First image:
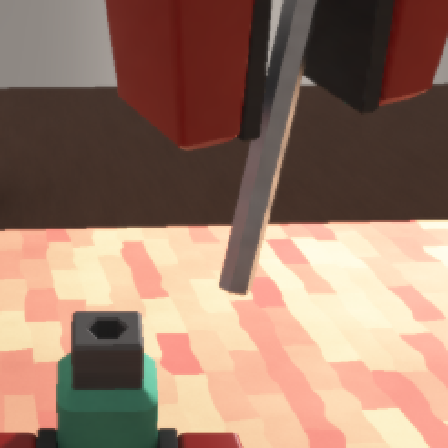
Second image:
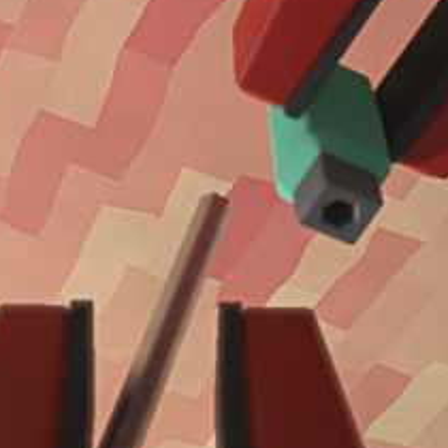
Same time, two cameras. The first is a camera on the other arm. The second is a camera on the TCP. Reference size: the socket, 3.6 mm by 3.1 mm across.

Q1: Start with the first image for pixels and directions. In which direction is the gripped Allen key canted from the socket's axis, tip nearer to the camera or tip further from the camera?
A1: nearer
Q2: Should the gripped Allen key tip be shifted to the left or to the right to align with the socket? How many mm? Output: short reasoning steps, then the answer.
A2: Tip at x=234, y=290, socket at x=107, y=327
Gap along the axis ≈ 2.2 mm
Pushed straight in, it lands at x=232, y=309
Its miss has a component of 124.8 px to the right
Scale that way ≈ 10.54 px/mm
Offset = 124.8 / 10.54 = 11.8 mm
Final answer: left, 11.8 mm
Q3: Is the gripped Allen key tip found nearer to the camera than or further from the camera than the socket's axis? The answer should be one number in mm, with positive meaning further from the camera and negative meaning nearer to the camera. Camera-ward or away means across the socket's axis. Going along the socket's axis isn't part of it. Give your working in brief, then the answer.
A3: The first image: tip at x=234, y=290, socket at x=107, y=327
The second image: tip at x=216, y=203, socket at x=339, y=214
Let g be the gap along the axis, d the offset away from the first image's camera, and s the offset to the right in the first image
s ≈ 11.8 mm
In the first image it looks 3.5 mm out along the axis: 0.81 g + 0.58 d - 0.04 s = 3.5
In the second image it looks -11.2 mm across the axis (right is positive): -0.68 d - 0.73 s = -11.2
Solving: g = 2.2 mm, d = 3.8 mm
Final answer: +3.8
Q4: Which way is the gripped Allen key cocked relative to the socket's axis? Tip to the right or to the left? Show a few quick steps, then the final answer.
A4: Tip at x=234, y=290
20 mm back along its center line: x=283, y=80
If it were straight, that would be at x=249, y=94
The difference has a component of 37.8 px to the right
At about 11.55 px/mm, that's 37.8 / 11.55 = 3.3 mm
Its back end leans asin(3.3 / 20) = 9° that way, so its tip points to the left
Final answer: left
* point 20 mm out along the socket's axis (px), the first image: x=107, y=133
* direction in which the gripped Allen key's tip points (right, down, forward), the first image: [-0.18, 0.93, 0.32]
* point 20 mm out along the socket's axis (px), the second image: x=363, y=352
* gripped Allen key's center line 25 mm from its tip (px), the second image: x=134, y=409
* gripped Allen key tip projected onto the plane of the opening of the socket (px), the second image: x=216, y=189
